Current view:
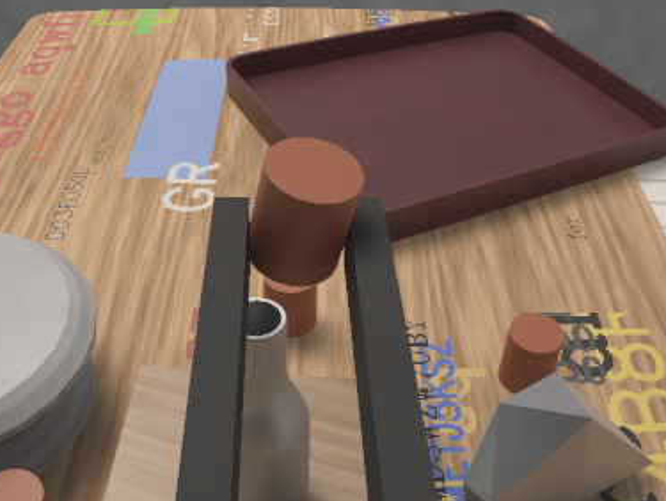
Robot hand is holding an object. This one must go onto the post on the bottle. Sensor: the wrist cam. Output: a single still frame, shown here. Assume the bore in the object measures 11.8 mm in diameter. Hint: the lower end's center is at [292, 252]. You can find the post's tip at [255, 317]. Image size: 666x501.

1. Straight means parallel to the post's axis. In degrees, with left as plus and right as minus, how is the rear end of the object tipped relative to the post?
-10.3°

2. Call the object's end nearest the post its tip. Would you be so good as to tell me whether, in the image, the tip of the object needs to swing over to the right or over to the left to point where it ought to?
It needs to swing 10.3° over to the right.
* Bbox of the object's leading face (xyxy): [245, 220, 337, 287]
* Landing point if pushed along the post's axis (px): [292, 320]
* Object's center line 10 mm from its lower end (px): [303, 208]
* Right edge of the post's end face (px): [286, 317]
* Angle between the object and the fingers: 79.8°

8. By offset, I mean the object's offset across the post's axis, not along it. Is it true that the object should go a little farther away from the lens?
Yes
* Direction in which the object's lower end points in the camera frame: [-0.17, 0.72, 0.67]
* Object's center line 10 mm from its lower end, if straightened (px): [292, 203]
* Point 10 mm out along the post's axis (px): [254, 275]
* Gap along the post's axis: 15.5 mm

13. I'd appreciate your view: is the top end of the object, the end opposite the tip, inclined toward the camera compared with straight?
Yes

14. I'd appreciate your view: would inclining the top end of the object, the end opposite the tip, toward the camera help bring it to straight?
No
